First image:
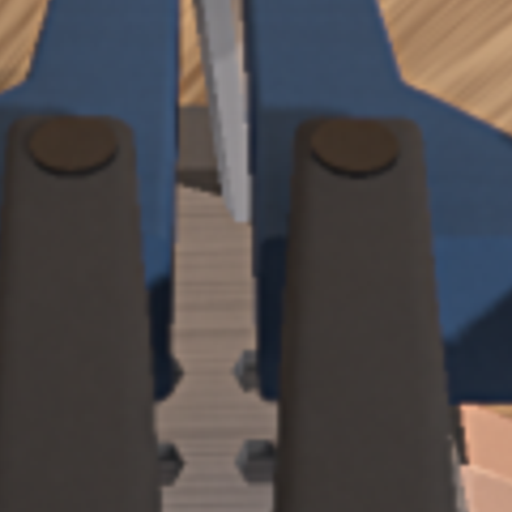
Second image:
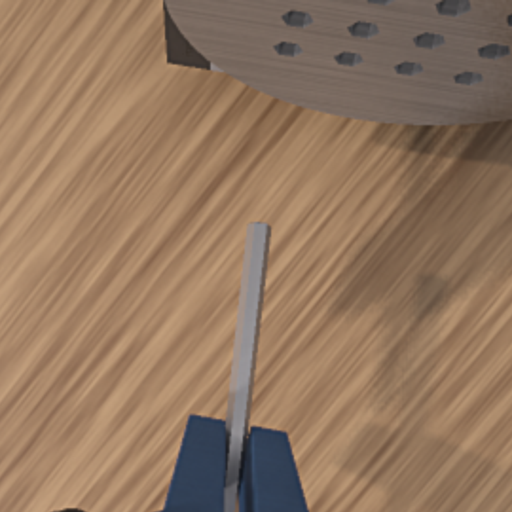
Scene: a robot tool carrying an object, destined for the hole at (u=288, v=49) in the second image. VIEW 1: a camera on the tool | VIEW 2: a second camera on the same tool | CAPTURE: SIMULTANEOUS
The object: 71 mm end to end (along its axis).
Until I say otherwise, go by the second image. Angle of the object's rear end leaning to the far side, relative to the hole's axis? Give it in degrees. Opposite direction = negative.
0
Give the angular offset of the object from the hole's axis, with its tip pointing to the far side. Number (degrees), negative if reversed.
0
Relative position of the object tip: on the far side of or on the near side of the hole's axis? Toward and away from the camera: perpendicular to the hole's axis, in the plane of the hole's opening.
Far side
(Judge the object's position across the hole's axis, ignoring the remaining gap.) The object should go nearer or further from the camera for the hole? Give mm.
Nearer, 5 mm.
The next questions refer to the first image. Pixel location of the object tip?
(246, 204)
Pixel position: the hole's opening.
(255, 370)
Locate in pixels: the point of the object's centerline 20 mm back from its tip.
(231, 92)
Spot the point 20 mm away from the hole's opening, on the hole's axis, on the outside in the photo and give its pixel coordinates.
(248, 286)
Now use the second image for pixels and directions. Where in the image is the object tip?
(259, 224)
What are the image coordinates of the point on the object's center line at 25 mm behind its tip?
(243, 366)
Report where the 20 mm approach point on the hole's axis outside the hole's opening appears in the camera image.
(270, 174)
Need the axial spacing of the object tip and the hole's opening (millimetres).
27
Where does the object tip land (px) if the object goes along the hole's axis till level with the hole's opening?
(282, 63)
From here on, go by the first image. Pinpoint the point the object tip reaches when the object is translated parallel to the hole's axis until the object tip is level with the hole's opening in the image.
(255, 325)
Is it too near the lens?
No
